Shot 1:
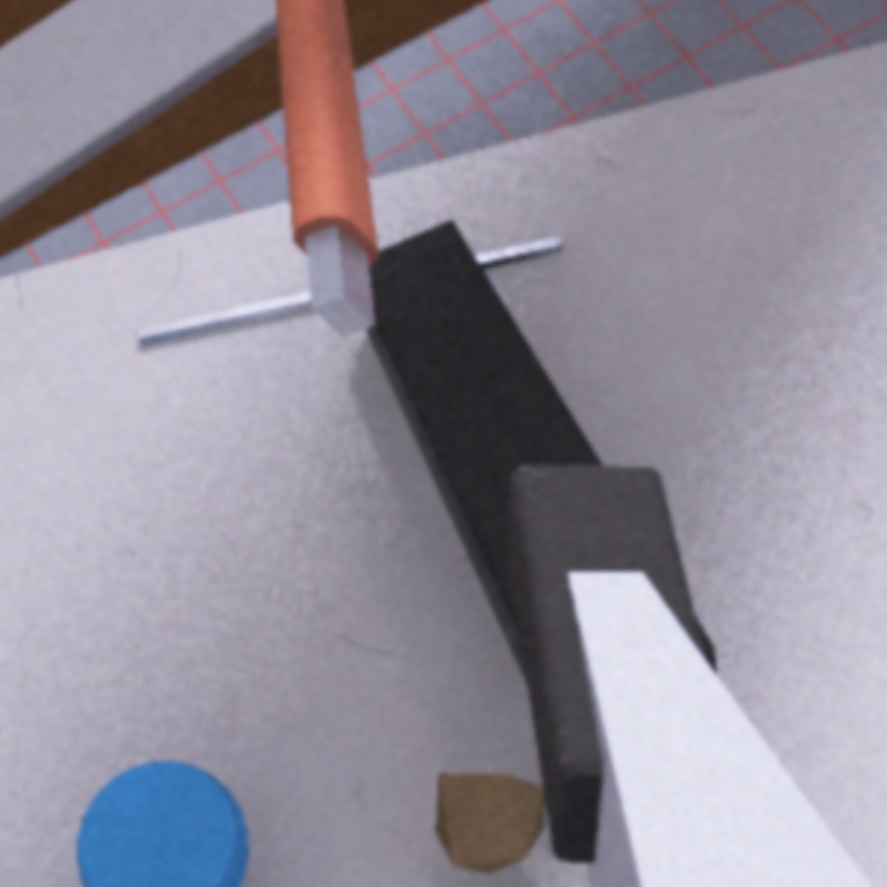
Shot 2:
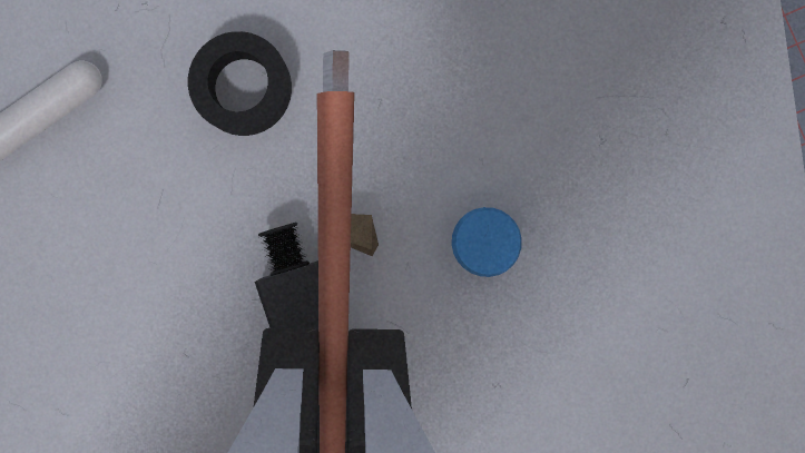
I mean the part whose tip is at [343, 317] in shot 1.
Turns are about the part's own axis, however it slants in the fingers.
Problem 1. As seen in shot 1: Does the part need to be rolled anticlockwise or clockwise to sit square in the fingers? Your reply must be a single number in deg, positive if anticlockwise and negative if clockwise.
-20

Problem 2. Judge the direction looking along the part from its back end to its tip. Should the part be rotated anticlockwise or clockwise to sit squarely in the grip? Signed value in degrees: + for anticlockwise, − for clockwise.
20

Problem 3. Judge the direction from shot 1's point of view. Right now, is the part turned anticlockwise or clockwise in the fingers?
Anticlockwise

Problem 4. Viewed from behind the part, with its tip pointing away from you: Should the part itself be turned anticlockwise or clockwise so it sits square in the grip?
Anticlockwise
